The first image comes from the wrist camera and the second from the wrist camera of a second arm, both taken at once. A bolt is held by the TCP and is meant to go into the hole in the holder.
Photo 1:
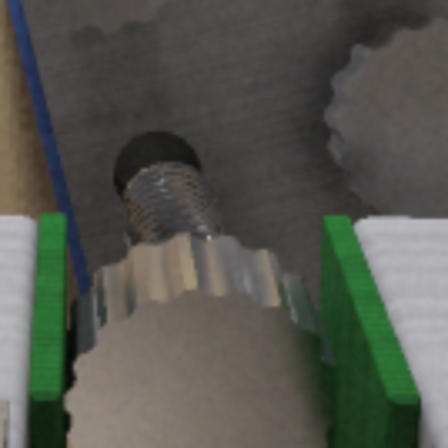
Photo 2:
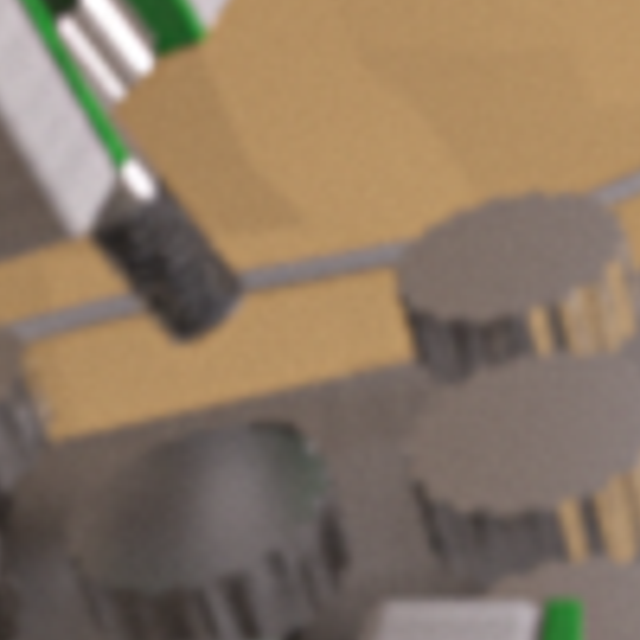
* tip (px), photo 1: (168,201)
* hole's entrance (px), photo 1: (157,175)
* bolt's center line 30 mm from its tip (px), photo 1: (196,374)
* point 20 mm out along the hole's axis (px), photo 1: (170,207)
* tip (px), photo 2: (209,315)
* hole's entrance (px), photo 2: (253,450)
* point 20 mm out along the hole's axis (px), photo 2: (200,291)
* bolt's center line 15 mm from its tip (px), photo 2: (119,202)
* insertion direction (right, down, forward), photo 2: [0.19, 0.83, 0.51]
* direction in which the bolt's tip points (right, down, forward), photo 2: [0.51, 0.74, 0.43]
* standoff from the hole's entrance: 17.1 mm
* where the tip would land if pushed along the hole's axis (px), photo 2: (254,450)
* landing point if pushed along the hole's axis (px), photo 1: (157,174)
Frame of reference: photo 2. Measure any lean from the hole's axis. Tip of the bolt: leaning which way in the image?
Right
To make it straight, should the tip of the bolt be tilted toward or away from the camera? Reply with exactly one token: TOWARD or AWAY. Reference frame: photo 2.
AWAY
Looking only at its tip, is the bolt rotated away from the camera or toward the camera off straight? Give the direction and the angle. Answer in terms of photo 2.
Toward the camera, 8°
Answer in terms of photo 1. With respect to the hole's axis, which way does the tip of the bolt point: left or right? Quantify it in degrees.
left, 1 degree
